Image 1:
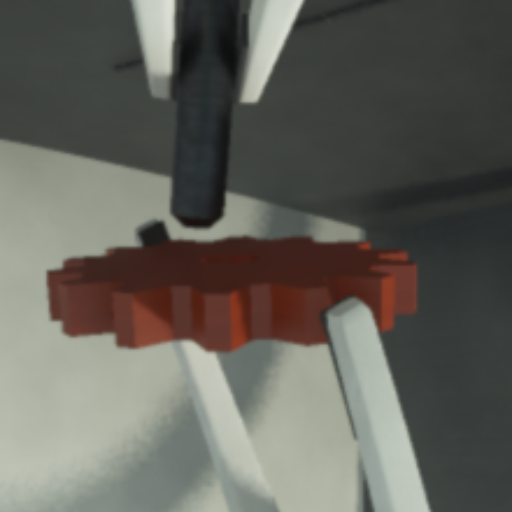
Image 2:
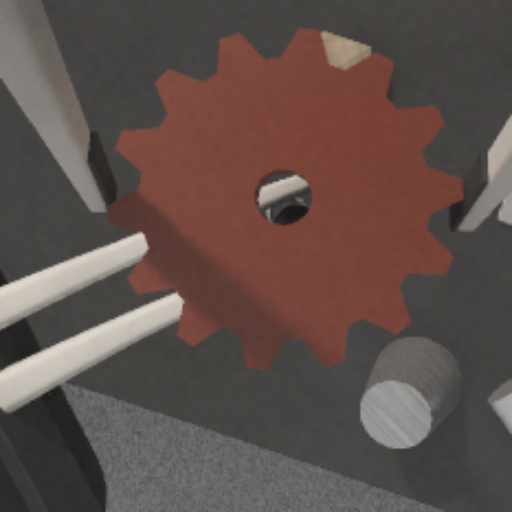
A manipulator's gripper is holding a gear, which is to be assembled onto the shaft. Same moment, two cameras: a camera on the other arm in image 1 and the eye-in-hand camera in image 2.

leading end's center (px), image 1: [230, 258]
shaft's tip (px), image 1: [196, 226]
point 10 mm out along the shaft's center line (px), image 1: [191, 292]
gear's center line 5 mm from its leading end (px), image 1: [231, 291]
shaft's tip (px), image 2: [297, 228]
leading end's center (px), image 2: [285, 199]
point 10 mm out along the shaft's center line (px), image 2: [300, 232]
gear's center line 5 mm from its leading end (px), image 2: [284, 197]
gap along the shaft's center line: 4.5 mm
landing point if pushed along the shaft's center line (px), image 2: [285, 199]
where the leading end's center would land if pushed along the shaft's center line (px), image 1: [233, 229]

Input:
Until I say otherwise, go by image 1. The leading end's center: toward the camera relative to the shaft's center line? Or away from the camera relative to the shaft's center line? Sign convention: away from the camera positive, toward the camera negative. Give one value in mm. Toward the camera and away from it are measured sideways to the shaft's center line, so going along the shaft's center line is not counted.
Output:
0.4

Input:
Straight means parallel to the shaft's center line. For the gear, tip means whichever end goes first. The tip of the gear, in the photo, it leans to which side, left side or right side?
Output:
left

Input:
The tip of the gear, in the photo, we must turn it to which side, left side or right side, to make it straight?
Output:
right

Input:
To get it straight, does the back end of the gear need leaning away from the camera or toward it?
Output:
Away from the camera

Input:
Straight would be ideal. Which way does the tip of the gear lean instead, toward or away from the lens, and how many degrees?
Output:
Away from the lens, 2°

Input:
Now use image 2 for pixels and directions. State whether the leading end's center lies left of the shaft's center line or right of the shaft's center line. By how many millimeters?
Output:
left, 2.1 mm

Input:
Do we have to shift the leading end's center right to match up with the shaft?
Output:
yes

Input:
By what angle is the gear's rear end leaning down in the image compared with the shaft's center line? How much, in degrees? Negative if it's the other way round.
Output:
-5

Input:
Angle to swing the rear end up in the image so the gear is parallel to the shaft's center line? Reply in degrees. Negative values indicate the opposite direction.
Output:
-5
